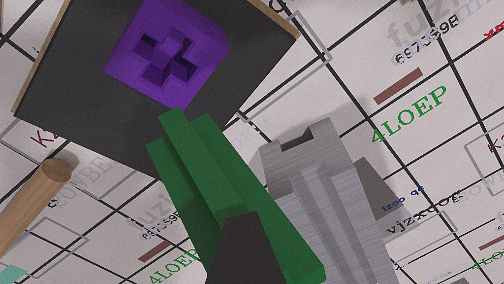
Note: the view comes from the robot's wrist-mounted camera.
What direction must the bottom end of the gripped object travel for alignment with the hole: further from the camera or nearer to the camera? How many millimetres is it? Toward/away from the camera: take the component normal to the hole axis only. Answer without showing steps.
7.5 mm nearer

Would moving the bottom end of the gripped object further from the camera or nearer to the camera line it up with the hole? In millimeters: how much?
7.5 mm nearer

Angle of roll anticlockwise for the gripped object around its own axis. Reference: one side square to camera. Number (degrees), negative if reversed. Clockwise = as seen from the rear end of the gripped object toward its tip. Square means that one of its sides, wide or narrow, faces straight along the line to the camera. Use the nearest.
-3.4

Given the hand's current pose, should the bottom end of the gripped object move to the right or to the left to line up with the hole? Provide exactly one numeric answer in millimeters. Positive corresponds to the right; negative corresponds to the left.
-5.9

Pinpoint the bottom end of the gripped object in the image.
(180, 136)

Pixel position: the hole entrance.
(166, 60)

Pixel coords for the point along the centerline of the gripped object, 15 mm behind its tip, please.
(202, 171)

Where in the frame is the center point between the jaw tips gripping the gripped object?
(258, 253)

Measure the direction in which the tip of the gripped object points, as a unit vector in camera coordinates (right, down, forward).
[-0.46, -0.56, 0.69]

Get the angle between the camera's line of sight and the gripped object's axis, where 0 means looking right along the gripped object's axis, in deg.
39.5

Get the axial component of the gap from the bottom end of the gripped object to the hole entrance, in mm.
28.8

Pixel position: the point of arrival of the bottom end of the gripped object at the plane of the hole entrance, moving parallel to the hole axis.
(183, 84)

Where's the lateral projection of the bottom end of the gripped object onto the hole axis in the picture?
(159, 110)
